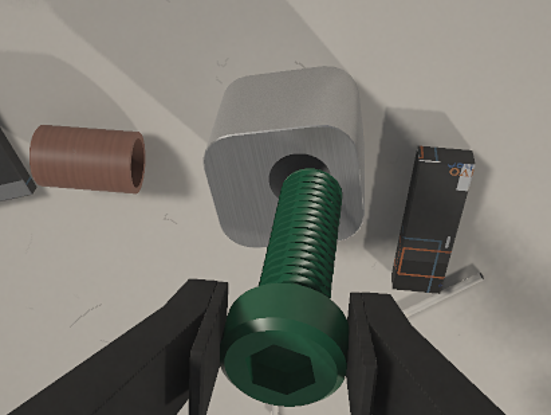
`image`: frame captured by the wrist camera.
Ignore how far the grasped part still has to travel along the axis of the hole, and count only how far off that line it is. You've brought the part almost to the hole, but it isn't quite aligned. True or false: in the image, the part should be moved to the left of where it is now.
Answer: True
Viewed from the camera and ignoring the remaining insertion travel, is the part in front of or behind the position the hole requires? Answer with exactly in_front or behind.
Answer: in_front
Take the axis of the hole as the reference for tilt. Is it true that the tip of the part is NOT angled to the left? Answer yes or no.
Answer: yes
